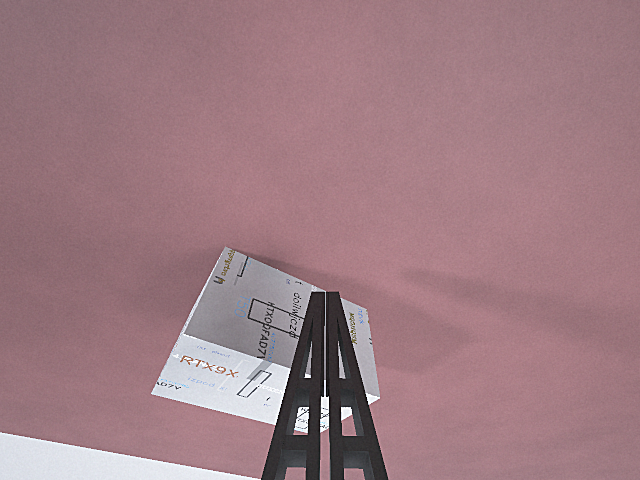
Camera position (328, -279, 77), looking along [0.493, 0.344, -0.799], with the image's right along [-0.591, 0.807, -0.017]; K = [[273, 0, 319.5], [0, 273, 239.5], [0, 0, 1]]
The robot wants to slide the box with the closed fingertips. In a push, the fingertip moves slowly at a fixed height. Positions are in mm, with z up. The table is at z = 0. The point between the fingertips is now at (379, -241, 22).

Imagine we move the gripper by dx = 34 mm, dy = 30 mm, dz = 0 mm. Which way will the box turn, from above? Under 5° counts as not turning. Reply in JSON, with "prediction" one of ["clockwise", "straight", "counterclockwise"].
{"prediction": "clockwise"}

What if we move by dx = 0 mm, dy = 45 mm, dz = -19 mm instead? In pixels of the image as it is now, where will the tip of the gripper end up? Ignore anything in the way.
(411, 305)

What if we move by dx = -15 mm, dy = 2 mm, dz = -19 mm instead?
(355, 232)
